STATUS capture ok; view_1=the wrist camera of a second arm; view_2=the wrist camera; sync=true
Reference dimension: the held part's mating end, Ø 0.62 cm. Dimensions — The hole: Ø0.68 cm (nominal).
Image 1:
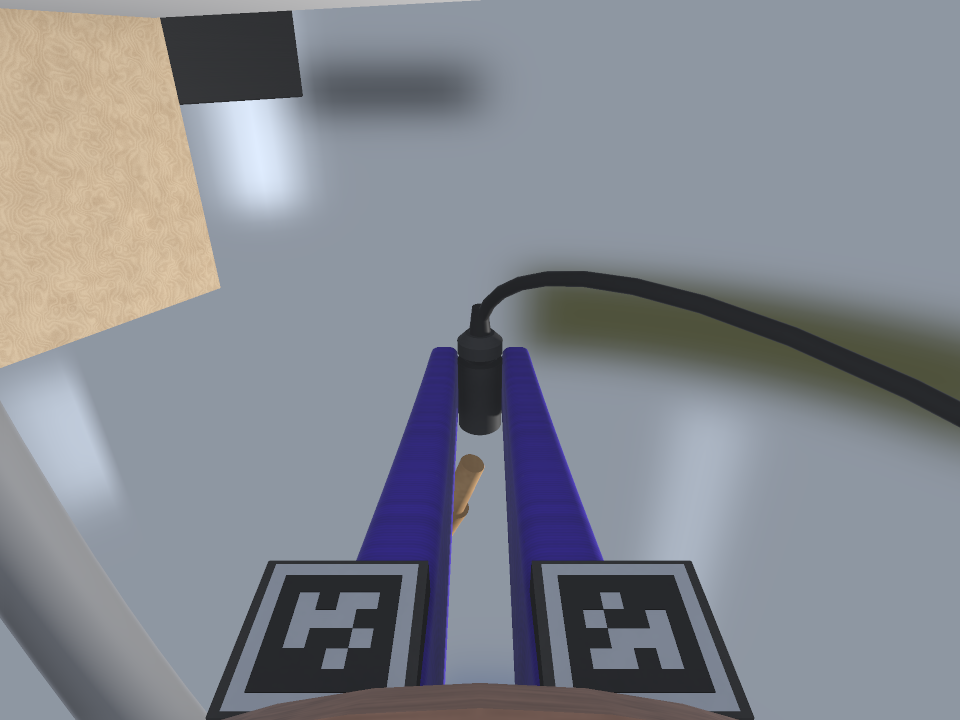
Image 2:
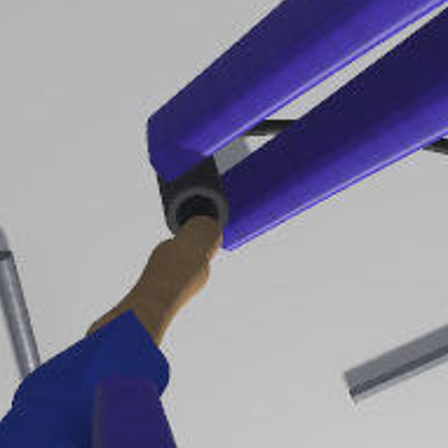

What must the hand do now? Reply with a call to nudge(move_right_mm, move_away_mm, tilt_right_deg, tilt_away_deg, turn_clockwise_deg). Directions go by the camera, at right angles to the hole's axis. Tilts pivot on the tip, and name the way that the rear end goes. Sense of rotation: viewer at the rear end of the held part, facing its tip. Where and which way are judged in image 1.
nudge(1.8, 0.7, 18, -9, 0)
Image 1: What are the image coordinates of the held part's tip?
[472, 463]
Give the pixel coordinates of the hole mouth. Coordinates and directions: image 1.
[479, 424]
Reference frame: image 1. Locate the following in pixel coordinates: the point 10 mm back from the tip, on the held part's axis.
[460, 489]
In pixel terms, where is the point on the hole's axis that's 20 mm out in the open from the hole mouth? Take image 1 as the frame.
[479, 489]
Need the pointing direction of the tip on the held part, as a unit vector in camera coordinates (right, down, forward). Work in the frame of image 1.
[0.32, -0.76, -0.56]
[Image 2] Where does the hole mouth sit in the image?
[197, 215]
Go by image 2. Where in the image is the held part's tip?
[202, 235]
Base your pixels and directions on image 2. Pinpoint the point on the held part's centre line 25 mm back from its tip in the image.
[164, 286]
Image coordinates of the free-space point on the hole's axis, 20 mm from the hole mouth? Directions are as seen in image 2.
[212, 274]
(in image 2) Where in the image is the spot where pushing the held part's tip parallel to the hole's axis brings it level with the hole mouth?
[194, 204]
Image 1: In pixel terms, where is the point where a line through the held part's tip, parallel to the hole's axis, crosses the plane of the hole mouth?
[472, 425]
